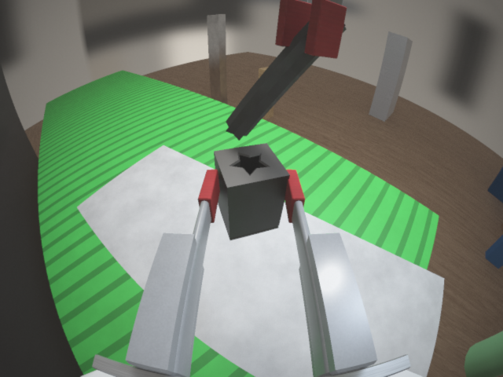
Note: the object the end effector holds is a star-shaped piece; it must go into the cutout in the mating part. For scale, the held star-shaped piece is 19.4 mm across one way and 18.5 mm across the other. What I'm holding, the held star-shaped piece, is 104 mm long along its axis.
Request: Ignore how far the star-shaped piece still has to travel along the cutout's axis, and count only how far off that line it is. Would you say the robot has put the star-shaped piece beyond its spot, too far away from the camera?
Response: Yes
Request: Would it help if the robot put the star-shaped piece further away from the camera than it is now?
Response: No
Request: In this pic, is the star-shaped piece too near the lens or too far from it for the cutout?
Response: Too far
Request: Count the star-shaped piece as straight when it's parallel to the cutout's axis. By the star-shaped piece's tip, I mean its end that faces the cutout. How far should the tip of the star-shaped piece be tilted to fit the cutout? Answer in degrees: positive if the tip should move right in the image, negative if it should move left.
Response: +32°
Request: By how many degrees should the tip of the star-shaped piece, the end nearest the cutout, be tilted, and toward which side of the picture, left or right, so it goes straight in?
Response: 32° to the right
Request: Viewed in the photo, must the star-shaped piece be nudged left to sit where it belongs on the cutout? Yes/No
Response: No
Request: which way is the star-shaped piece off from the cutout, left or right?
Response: left
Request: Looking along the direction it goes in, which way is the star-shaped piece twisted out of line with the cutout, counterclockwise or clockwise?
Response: It's twisted 24° counterclockwise out of line.
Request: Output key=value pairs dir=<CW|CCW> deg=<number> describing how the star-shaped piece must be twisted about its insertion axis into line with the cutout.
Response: dir=CW deg=24
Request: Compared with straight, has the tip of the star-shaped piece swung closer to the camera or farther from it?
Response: farther
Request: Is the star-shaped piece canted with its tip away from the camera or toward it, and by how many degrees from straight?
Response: Tip away from the camera, 7°
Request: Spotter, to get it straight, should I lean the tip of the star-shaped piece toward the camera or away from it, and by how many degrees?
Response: Toward the camera, 7°
